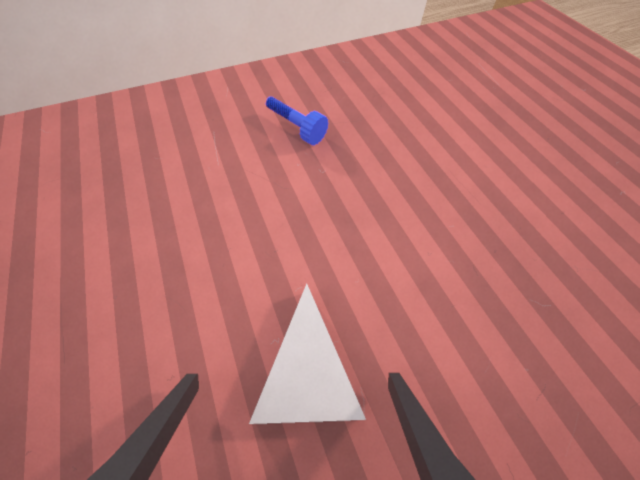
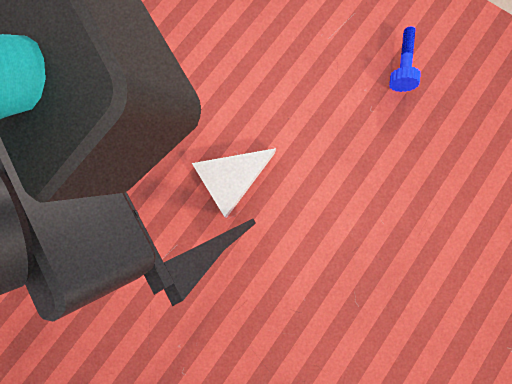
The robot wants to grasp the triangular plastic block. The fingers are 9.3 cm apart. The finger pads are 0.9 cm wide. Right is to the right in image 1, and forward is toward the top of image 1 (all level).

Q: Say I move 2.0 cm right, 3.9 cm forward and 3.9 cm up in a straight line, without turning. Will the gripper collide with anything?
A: No
